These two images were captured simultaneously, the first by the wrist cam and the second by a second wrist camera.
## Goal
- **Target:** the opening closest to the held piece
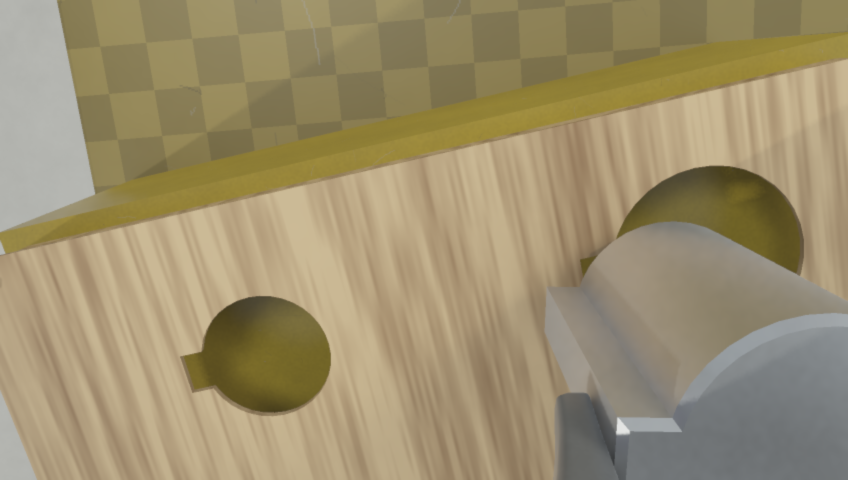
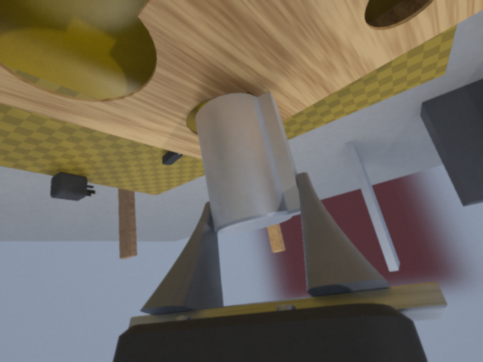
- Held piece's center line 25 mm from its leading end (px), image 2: (239, 156)
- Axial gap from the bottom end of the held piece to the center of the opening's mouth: 5.4 mm
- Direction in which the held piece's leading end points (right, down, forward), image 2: [-0.20, -0.93, 0.31]
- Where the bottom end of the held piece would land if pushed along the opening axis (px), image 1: (656, 300)
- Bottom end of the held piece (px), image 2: (229, 114)
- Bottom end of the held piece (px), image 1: (664, 309)
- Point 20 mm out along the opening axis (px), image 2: (226, 150)
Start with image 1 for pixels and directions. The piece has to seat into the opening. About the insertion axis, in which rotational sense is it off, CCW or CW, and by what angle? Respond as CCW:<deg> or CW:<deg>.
CW:14
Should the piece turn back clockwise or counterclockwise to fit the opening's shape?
counterclockwise
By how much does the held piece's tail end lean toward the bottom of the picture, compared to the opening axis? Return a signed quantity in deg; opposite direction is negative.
-2
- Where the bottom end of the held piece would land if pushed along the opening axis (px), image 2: (228, 105)
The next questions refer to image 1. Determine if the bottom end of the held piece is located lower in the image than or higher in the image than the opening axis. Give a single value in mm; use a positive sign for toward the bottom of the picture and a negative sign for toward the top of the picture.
8.7
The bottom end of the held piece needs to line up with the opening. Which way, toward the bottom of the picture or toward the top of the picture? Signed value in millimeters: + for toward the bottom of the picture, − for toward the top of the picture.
-8.7
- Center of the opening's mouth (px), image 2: (220, 119)
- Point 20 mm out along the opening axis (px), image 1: (750, 290)
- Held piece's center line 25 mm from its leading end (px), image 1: (711, 354)
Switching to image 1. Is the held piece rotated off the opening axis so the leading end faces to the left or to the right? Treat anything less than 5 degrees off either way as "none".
none
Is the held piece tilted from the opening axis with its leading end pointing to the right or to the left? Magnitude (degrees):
1 degree right
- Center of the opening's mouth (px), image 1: (707, 260)
